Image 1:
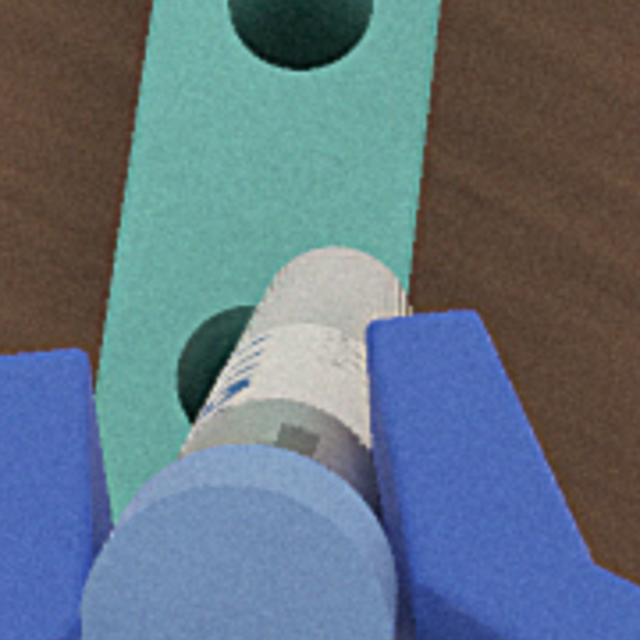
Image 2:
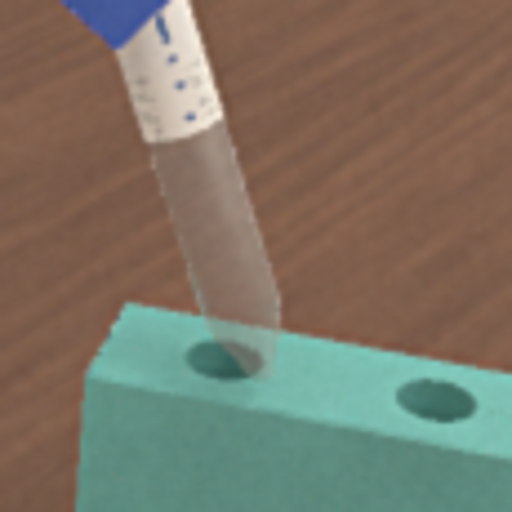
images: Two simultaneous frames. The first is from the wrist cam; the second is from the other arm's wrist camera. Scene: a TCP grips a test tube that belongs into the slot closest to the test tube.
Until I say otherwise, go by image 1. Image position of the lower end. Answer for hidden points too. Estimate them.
[343, 297]
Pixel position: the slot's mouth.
[251, 379]
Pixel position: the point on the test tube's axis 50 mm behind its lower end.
[288, 466]
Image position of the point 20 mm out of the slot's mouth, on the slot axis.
[249, 326]
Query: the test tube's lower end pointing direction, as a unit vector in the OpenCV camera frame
[0.18, -0.12, 0.98]
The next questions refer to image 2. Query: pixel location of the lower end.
[263, 377]
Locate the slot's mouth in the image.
[224, 359]
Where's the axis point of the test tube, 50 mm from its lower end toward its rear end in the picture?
[156, 42]
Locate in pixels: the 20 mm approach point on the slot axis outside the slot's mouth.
[237, 236]
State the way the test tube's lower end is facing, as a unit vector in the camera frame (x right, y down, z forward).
[0.32, 0.87, 0.38]
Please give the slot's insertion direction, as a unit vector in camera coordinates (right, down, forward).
[-0.05, 0.84, 0.54]
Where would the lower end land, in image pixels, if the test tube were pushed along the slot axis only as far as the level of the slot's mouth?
[262, 389]
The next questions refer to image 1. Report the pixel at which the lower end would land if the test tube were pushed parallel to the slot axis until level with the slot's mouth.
[342, 302]
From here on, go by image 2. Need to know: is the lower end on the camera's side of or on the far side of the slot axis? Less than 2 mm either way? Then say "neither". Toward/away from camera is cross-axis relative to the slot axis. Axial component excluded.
Camera's side
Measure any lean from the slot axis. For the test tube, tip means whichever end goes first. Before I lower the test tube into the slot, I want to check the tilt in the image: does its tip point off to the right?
Yes
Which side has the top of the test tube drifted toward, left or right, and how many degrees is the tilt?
Left, 23°
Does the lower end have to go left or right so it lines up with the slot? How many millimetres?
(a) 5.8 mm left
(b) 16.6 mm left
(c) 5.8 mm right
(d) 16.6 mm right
a
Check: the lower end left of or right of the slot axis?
Right
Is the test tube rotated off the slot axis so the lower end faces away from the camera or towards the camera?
Towards
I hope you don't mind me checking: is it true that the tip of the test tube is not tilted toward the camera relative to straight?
No
